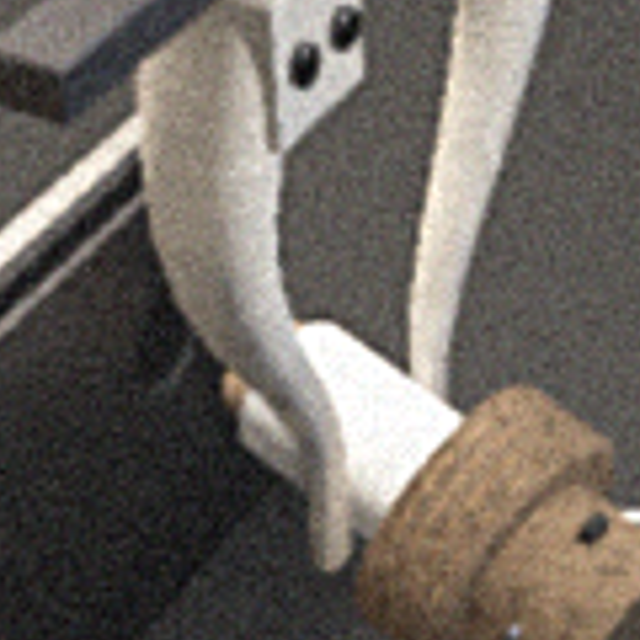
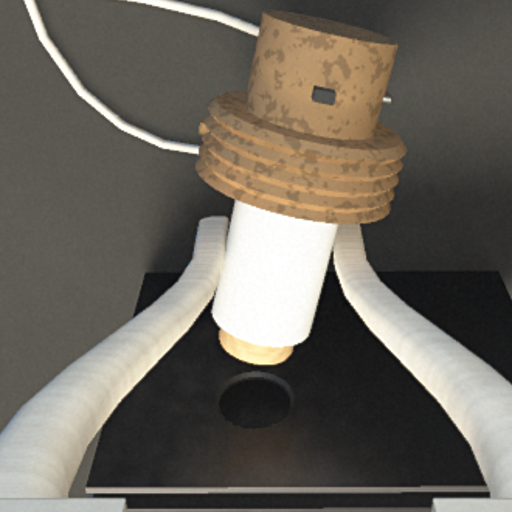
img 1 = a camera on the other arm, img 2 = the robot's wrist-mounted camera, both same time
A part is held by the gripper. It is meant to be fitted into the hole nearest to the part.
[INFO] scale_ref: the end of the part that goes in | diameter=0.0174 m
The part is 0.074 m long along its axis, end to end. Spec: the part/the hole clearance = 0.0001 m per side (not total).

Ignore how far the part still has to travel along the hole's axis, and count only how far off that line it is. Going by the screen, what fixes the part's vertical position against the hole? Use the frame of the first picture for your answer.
Bring it lower
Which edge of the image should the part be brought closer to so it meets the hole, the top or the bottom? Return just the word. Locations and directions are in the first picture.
bottom
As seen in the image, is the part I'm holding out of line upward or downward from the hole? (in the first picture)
upward
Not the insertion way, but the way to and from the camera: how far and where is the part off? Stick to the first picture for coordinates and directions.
1.8 mm too close to the camera
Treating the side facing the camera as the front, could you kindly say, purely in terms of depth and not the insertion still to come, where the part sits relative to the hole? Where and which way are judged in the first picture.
In front of it
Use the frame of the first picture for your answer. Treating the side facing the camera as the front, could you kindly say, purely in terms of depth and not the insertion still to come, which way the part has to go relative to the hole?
Toward the back
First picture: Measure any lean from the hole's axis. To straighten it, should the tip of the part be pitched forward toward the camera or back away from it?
The tip should be pitched forward toward the camera.
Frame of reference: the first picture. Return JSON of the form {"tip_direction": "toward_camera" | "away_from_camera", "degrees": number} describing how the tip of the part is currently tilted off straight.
{"tip_direction": "away_from_camera", "degrees": 3}
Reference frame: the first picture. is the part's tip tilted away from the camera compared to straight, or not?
yes
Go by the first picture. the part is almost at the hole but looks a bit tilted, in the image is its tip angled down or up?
its tip is angled up.
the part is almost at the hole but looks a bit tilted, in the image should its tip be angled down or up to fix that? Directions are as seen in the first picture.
its tip should be angled down.
